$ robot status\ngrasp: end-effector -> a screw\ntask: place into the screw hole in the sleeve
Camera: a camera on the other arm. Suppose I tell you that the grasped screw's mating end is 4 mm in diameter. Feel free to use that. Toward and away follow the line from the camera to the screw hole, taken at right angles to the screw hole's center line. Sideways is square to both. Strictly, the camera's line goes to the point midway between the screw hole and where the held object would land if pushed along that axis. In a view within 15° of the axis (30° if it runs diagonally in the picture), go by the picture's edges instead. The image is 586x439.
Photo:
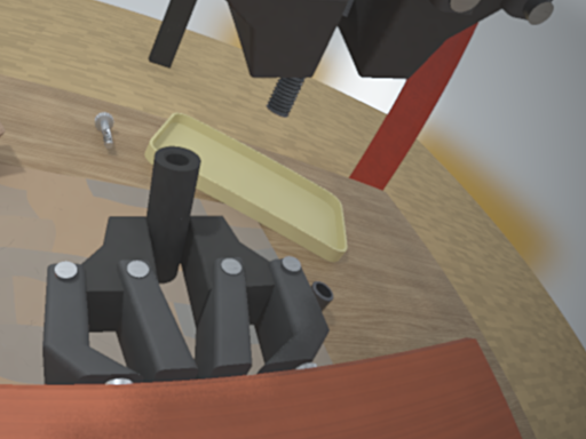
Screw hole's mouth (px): (177,157)
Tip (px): (276,111)
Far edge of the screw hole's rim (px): (179,152)
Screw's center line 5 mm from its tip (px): (290,82)
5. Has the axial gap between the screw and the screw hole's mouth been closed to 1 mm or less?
No
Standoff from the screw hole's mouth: 26 mm
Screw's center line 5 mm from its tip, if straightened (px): (283,81)
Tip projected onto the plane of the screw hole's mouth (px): (241,241)
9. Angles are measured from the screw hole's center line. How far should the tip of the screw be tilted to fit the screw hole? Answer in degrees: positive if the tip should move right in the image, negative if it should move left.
+12°
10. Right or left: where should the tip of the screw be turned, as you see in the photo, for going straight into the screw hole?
right
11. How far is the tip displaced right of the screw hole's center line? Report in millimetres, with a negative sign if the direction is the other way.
16
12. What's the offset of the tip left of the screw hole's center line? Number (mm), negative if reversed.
-16
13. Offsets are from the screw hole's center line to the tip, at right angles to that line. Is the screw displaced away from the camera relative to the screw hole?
No
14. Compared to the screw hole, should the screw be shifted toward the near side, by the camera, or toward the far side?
Toward the far side, 24 mm.
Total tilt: 13°
